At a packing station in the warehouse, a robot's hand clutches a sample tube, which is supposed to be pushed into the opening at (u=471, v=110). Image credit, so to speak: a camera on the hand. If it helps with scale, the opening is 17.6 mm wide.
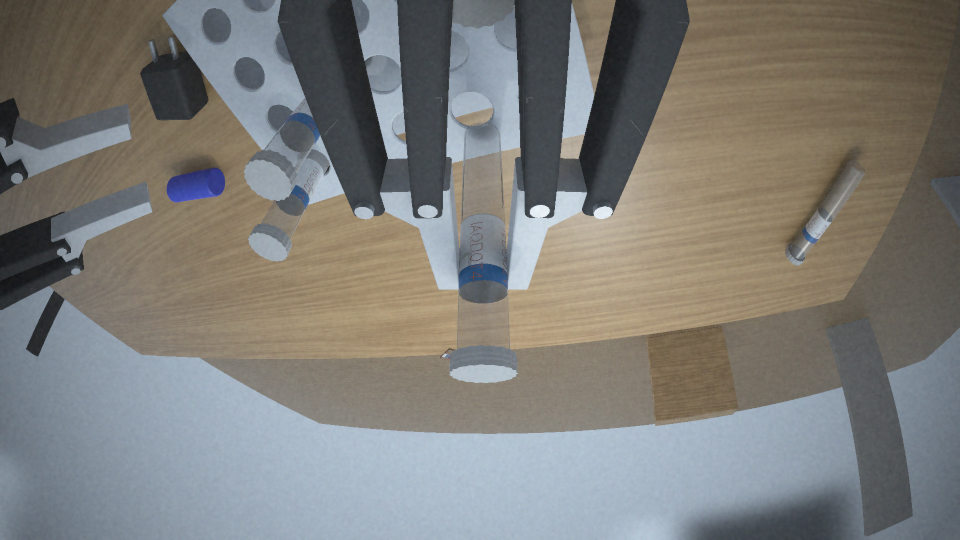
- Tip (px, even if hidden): (482,135)
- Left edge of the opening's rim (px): (450,107)
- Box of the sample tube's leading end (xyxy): [466, 122, 498, 147]
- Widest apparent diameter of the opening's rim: 42 px
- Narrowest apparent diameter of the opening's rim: 35 px
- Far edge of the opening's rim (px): (468,127)
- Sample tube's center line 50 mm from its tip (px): (482,228)
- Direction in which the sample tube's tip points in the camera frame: [0.00, -0.86, 0.52]
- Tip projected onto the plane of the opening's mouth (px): (483,130)
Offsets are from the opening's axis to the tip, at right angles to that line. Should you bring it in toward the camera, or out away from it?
In toward the camera
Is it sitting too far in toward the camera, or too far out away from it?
Too far out away from it
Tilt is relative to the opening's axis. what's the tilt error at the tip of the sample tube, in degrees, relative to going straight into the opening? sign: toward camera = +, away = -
+5°
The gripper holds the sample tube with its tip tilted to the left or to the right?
The tip is tilted to the left.
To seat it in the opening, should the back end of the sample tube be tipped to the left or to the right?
left
